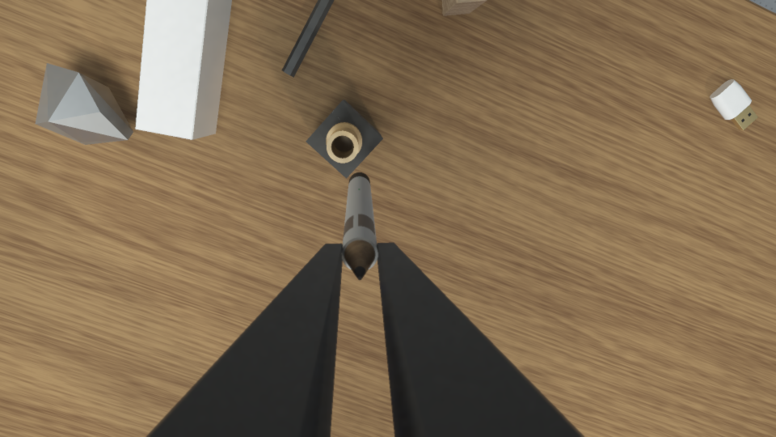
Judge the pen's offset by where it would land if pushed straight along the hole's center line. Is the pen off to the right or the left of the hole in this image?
The right
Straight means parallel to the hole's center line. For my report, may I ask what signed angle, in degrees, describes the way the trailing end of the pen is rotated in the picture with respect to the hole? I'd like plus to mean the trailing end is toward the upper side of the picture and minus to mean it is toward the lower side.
-2°
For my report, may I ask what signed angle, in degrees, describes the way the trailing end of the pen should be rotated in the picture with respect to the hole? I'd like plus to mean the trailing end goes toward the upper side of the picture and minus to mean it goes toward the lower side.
+2°
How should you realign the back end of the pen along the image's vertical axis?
Tilt it up
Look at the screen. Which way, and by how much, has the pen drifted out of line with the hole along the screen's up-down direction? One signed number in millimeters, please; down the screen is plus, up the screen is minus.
+17 mm
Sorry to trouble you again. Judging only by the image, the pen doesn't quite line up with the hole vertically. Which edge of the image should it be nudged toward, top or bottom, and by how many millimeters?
Top, 17 mm
